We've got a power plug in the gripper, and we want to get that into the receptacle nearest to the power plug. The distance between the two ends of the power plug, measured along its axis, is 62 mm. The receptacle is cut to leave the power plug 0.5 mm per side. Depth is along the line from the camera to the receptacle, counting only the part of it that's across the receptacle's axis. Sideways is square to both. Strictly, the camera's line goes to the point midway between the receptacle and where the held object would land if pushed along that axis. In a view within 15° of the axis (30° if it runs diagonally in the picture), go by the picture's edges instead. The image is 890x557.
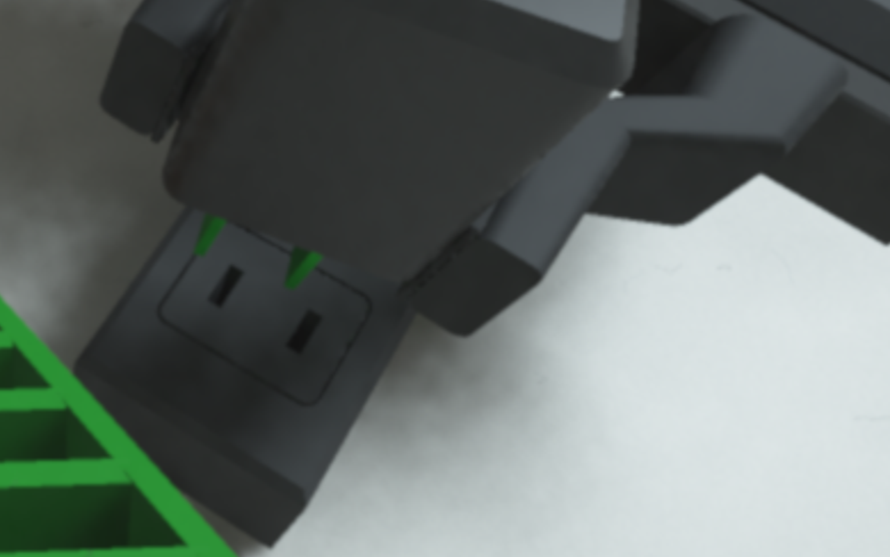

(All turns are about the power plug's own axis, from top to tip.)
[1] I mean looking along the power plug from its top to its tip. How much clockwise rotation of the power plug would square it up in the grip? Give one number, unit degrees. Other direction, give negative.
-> 15

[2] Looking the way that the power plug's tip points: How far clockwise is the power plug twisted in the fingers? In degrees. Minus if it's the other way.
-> -15
